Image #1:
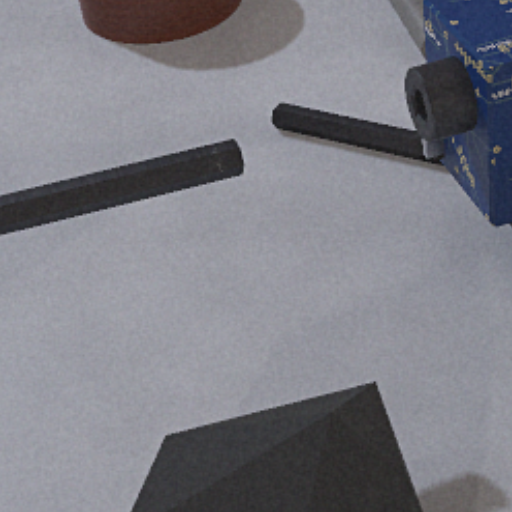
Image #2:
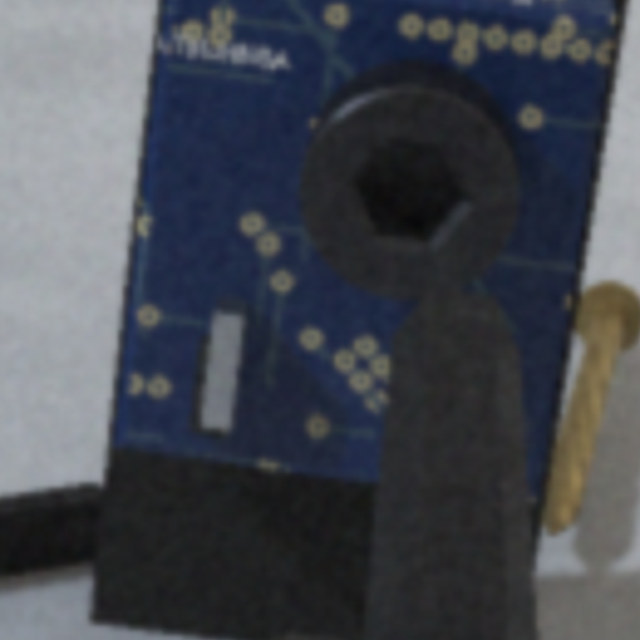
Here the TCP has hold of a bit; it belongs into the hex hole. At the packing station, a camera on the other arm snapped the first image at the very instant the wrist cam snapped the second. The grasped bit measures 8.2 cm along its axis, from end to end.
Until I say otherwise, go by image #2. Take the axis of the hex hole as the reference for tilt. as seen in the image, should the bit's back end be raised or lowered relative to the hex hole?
it should be lowered.
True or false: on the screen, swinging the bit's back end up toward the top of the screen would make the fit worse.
True
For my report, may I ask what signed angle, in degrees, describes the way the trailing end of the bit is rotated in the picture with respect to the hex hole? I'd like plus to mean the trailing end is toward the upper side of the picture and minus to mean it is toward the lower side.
+2°
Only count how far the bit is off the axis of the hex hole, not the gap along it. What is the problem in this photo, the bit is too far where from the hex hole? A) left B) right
B
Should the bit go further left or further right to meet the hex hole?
left
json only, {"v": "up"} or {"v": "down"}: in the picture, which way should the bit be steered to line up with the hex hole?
{"v": "down"}
